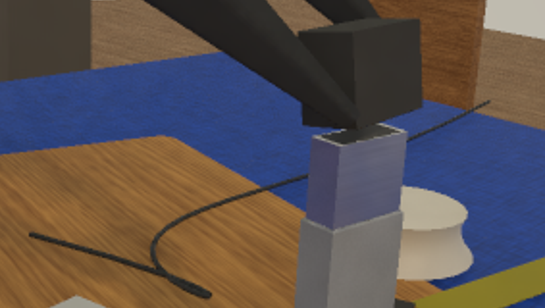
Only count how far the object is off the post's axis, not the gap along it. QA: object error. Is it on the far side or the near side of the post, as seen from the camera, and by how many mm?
Near side, 4 mm
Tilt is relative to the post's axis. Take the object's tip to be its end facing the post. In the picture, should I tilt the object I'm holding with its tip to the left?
Yes
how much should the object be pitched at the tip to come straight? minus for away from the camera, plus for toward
-4.2°
